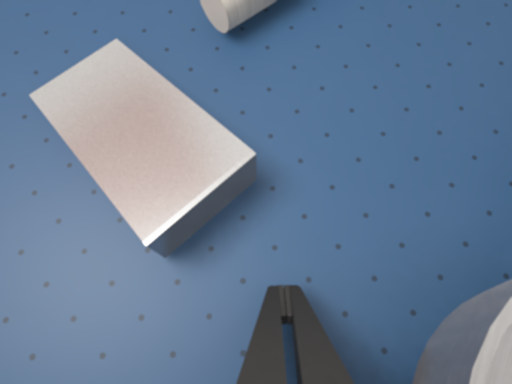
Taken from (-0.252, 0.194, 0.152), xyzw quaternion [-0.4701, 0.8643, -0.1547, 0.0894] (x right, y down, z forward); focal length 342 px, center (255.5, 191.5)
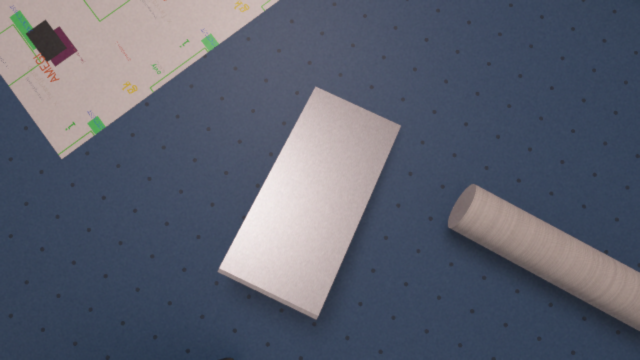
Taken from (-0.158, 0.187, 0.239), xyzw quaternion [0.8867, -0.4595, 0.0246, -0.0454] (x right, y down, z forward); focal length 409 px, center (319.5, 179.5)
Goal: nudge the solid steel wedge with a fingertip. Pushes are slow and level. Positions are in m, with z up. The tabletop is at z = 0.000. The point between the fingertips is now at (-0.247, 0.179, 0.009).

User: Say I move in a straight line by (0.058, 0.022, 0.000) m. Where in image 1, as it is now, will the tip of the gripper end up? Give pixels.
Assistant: (169, 202)

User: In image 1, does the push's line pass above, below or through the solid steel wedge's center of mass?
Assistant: Below it

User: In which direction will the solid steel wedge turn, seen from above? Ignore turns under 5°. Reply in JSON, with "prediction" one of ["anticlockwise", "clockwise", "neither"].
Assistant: {"prediction": "clockwise"}

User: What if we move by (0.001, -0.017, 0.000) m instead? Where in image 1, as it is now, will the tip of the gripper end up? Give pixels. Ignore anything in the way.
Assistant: (316, 263)

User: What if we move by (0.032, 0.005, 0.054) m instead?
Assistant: (215, 183)
